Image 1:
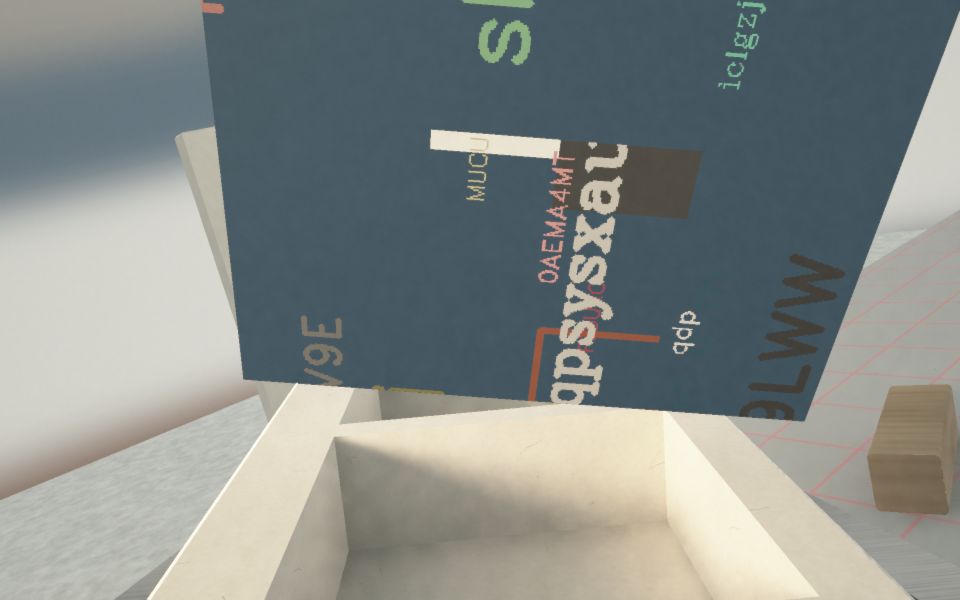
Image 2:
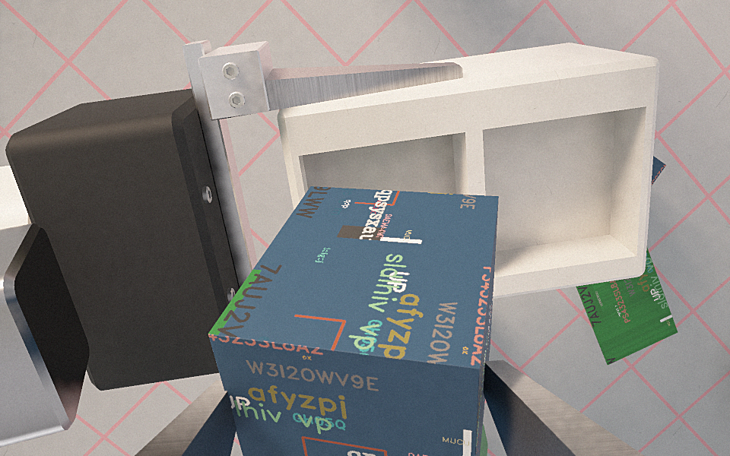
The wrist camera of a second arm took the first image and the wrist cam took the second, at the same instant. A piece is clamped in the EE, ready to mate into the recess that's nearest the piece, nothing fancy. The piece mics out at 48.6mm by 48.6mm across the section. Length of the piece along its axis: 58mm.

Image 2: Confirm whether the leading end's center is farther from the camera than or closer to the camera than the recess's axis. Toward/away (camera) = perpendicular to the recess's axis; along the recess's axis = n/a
farther
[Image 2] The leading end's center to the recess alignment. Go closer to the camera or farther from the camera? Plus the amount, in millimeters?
3.1 mm closer
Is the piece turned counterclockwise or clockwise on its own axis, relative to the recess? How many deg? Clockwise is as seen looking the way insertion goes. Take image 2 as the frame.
3.7° clockwise
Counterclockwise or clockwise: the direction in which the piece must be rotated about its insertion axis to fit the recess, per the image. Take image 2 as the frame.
counterclockwise
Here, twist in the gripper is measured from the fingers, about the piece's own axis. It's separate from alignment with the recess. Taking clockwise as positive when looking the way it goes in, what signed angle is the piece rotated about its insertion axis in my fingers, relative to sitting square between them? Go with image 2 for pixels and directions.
-2.0°
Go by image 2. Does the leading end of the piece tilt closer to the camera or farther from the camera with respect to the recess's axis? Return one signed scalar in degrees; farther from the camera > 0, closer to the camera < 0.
-4.3
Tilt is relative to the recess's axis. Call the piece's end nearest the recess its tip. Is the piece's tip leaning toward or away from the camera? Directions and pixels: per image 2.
It's leaning toward the camera.
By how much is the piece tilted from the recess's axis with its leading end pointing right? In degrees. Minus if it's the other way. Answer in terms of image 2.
21.2
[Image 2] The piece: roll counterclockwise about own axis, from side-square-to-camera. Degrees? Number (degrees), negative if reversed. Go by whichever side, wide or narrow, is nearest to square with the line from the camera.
16.5
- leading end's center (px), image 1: (520, 268)
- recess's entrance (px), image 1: (511, 494)
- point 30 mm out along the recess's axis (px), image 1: (490, 250)
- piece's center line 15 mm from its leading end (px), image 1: (534, 141)
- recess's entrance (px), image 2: (391, 221)
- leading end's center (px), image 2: (404, 268)
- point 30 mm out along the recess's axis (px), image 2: (404, 261)
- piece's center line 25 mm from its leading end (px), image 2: (384, 328)
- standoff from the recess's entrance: 27.7 mm
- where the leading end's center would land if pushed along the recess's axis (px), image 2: (391, 230)
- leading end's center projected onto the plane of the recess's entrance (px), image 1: (537, 492)
